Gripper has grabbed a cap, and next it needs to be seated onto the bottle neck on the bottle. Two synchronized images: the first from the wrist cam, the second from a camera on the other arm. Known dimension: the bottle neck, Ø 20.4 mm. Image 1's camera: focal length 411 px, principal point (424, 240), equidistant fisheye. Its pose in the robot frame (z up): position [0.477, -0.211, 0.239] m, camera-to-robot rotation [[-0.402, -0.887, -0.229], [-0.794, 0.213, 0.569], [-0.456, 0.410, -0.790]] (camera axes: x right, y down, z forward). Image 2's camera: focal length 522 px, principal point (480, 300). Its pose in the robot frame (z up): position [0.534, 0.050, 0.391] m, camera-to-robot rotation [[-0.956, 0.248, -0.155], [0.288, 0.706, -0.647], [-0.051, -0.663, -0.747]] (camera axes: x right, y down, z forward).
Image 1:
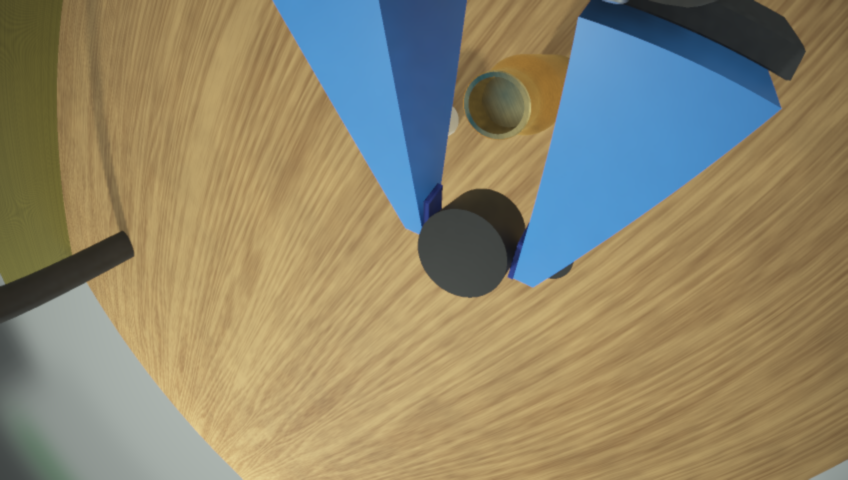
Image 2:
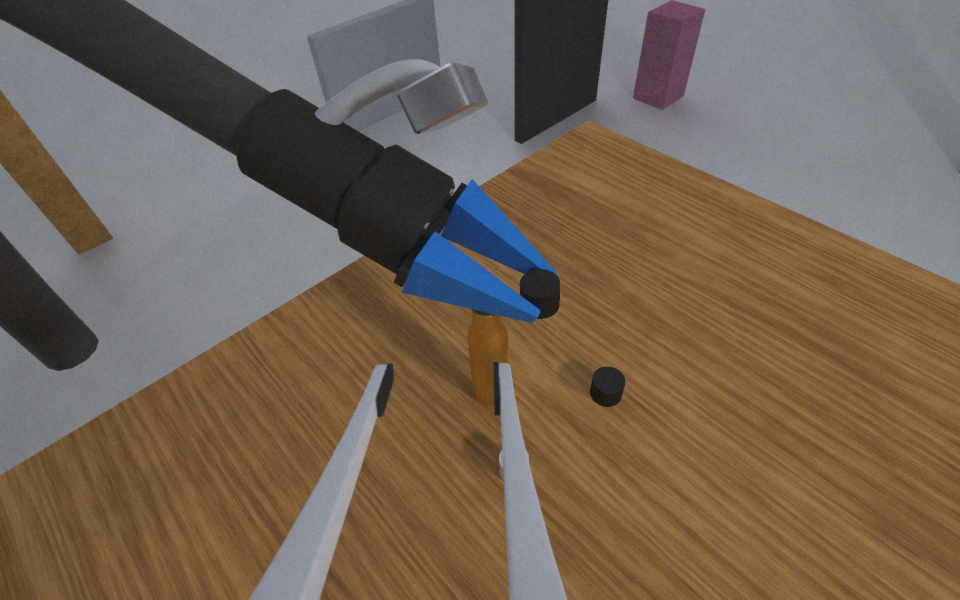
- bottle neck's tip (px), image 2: (485, 305)
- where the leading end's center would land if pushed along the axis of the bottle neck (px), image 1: (491, 221)
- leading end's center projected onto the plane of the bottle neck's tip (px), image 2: (539, 309)
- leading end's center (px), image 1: (485, 228)
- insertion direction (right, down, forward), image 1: [0.46, -0.41, 0.79]
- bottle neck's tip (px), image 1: (495, 105)
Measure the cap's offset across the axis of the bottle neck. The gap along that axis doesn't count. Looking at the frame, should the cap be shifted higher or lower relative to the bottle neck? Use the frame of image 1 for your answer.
Higher
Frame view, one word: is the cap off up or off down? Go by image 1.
down
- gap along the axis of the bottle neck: 5.5 mm
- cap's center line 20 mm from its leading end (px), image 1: (460, 255)
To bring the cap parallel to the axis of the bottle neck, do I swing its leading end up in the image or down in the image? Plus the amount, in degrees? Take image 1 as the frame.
up, 3°
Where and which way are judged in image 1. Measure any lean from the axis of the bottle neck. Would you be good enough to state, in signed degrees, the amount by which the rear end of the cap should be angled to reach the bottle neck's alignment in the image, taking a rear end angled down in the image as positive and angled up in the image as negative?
+3°
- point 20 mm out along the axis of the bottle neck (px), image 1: (470, 115)
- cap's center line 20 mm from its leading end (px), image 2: (539, 283)
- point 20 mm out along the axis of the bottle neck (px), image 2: (484, 285)
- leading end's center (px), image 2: (540, 304)
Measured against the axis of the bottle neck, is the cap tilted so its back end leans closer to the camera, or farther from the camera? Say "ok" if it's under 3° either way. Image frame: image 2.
ok
